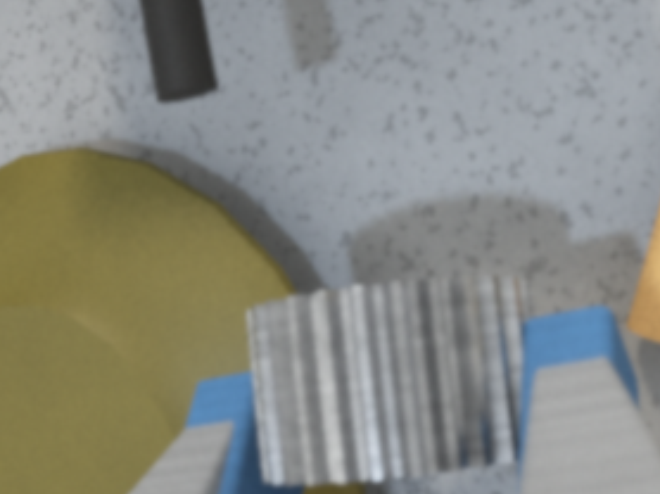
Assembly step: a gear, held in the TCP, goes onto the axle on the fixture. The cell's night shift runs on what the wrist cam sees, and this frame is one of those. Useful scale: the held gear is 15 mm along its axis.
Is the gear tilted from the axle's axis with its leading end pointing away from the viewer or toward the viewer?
away
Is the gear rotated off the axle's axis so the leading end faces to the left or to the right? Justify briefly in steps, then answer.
Leading end at (388, 298)
10 mm back along its center line: (400, 409)
If it were straight, that would be at (414, 404)
The difference has a component of 15.5 px to the left
At about 10.95 px/mm, that's 15.5 / 10.95 = 1.4 mm
Its tail end leans asin(1.4 / 10) = 8° that way, so its leading end points to the right
Final answer: right
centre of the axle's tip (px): (187, 94)
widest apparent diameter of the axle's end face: 63 px
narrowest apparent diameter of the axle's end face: 12 px
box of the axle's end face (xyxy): [156, 84, 218, 103]
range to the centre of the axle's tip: 8.5 cm
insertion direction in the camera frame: [-0.21, -0.97, -0.12]
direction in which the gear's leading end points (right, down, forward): [-0.11, -0.99, 0.07]
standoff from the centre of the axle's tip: 21.8 mm
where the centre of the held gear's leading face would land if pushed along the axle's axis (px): (336, 64)
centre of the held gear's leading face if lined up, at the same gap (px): (241, 336)
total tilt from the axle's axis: 12°
